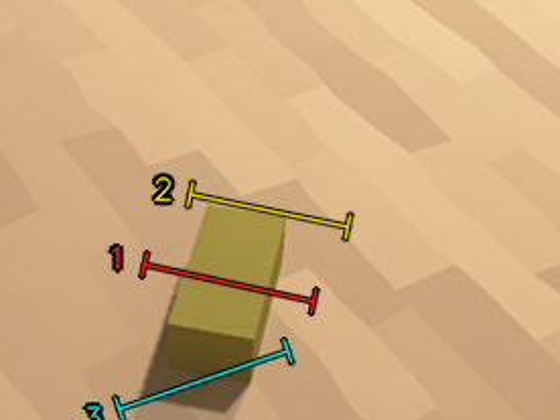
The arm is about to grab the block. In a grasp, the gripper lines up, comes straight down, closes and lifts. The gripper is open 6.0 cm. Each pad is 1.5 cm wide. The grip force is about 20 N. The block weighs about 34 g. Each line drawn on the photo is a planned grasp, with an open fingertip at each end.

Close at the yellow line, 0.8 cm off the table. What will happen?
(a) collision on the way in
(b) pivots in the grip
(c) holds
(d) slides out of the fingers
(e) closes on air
e
